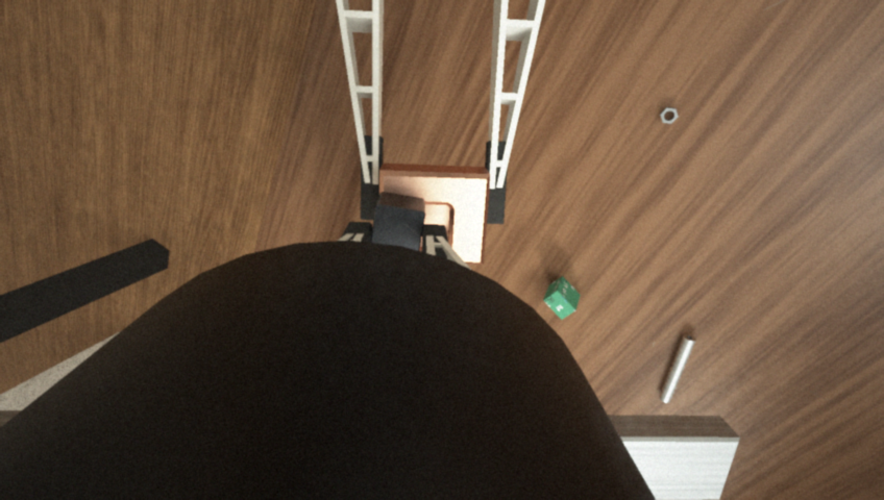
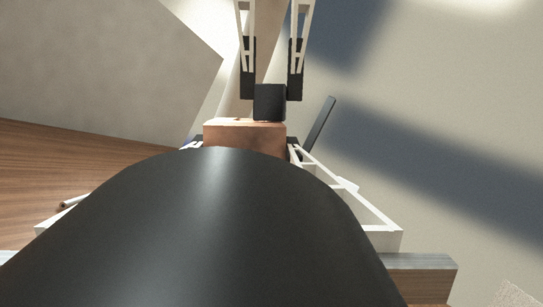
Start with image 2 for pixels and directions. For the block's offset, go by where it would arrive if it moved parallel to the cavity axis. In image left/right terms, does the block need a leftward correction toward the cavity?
Yes
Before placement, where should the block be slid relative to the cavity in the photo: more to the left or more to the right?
It should be slid more to the left.
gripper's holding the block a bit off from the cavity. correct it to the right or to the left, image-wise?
to the left
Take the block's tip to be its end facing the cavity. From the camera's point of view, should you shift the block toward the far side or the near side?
The far side
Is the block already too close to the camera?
Yes
